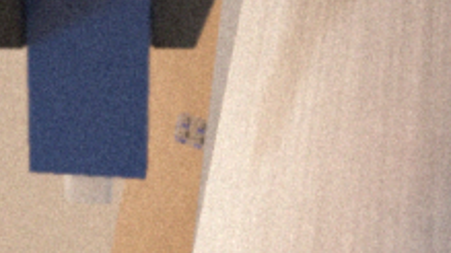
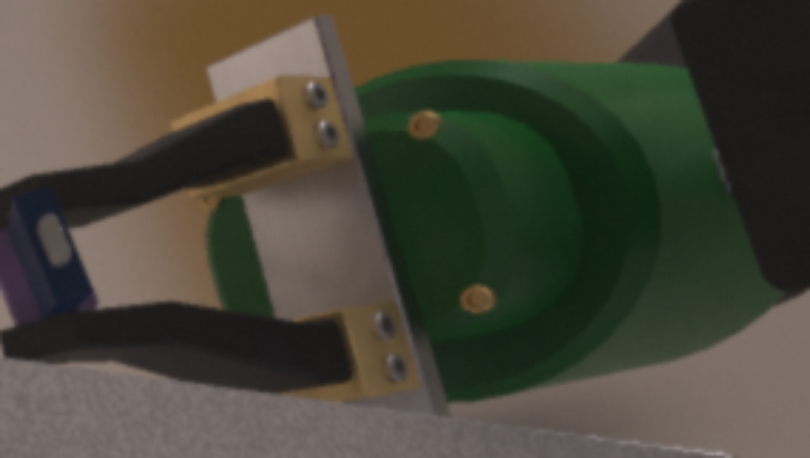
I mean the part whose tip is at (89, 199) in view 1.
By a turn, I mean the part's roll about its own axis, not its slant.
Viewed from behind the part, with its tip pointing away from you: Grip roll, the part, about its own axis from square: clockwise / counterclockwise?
Clockwise
